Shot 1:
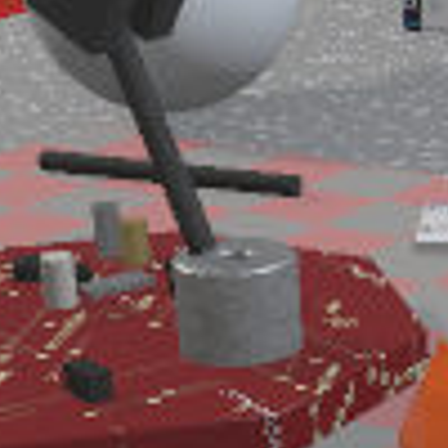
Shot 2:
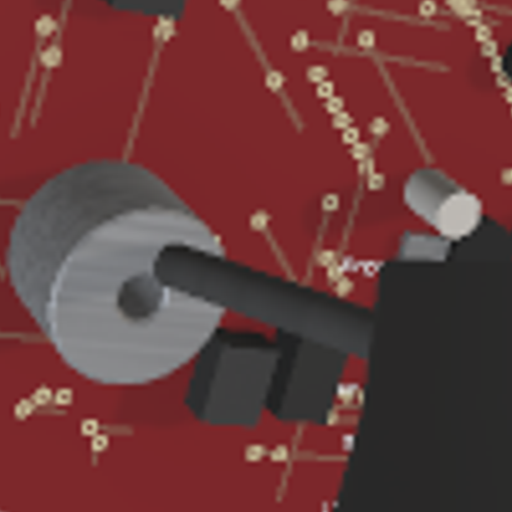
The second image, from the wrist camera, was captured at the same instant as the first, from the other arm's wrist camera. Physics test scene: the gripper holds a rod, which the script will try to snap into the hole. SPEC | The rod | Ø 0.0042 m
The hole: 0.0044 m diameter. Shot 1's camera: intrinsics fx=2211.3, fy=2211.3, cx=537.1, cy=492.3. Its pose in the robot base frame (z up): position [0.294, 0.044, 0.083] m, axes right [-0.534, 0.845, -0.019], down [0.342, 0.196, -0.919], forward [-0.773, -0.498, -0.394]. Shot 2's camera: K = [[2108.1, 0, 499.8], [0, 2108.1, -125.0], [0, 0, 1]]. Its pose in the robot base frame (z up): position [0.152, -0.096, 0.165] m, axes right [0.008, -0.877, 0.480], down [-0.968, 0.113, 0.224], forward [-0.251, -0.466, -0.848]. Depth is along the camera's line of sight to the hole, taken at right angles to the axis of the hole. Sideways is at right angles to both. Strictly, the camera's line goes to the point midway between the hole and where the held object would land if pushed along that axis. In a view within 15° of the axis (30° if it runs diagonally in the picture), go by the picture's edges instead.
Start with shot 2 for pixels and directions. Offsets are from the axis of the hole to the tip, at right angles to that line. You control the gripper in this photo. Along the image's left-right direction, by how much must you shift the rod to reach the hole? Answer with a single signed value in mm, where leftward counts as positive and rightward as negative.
+4.0 mm
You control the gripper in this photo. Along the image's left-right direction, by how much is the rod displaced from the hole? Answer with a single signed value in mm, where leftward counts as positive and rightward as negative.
-4.0 mm
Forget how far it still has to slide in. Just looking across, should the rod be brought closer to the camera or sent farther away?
farther away
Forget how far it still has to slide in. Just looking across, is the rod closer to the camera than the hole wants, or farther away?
closer
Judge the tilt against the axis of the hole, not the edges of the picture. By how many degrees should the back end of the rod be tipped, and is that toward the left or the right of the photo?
19°, toward the left.
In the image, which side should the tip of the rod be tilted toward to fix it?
Right
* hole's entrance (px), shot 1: (234, 254)
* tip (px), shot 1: (204, 251)
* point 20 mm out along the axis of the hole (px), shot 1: (223, 113)
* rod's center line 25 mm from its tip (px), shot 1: (134, 81)
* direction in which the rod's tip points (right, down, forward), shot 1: [0.34, 0.91, 0.24]
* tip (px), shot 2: (171, 264)
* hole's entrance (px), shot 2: (142, 299)
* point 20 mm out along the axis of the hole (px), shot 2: (222, 392)
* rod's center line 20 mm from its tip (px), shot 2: (323, 318)
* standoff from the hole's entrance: 0.9 mm
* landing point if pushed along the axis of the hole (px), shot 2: (168, 260)
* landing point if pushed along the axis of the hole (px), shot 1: (204, 258)
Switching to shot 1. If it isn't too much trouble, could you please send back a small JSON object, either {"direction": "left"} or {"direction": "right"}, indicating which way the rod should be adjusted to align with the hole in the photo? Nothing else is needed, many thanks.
{"direction": "right"}
